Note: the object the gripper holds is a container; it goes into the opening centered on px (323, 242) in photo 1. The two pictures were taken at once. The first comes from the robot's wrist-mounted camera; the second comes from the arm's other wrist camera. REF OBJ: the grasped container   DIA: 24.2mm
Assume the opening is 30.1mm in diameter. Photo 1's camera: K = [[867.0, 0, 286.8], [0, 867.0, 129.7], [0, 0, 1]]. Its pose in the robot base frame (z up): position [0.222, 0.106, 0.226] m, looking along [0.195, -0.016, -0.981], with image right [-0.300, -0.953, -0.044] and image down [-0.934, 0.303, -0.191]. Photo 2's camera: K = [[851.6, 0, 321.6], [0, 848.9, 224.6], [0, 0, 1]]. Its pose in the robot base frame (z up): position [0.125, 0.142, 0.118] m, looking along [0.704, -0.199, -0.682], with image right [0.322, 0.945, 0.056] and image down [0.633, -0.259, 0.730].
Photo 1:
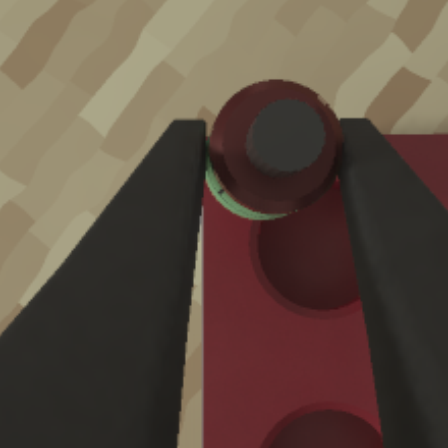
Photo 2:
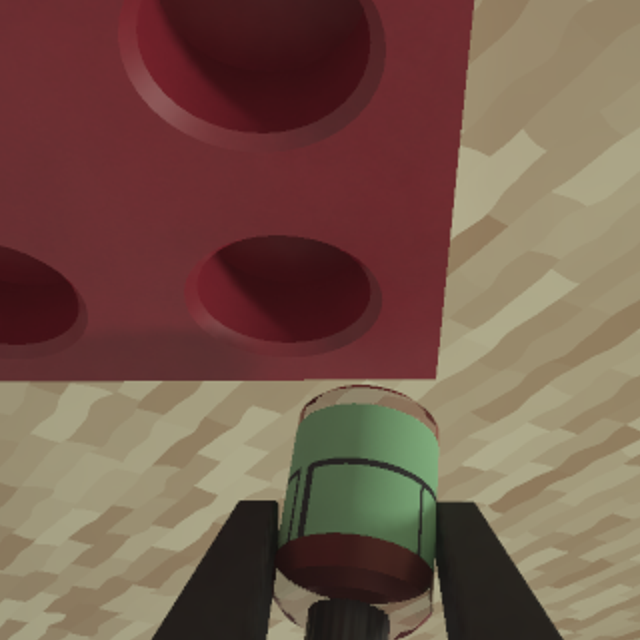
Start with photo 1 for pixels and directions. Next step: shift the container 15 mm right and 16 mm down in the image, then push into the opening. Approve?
Not yet. Swing the container's rear end 6.1° left and 2.8° up in the image, pivoting on its leading end. Then make that move, and guide it straight in.
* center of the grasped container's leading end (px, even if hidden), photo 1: (258, 164)
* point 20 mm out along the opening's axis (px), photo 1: (331, 236)
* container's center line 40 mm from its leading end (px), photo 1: (284, 139)
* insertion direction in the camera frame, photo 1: [-0.03, 0.19, 0.98]
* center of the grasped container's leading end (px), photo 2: (369, 418)
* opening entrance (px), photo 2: (283, 301)
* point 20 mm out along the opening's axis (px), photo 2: (276, 403)
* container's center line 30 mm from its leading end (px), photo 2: (351, 590)
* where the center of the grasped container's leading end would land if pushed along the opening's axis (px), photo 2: (368, 354)
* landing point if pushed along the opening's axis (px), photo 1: (258, 173)
